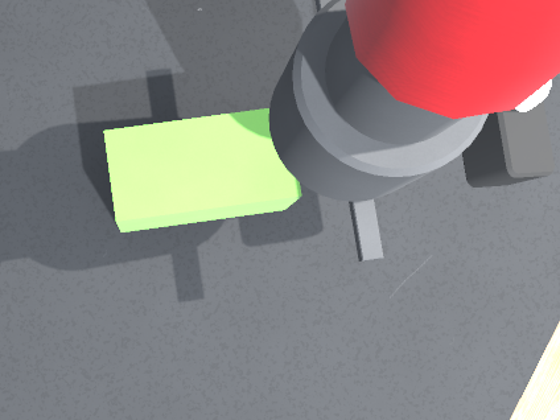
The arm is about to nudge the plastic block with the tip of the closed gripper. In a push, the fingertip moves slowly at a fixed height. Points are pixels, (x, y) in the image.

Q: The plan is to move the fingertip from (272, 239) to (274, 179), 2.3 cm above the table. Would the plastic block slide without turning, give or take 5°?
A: No

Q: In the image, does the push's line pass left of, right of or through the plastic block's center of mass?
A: Right of it

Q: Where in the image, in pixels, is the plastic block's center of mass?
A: (199, 172)

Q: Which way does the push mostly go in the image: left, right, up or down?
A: up
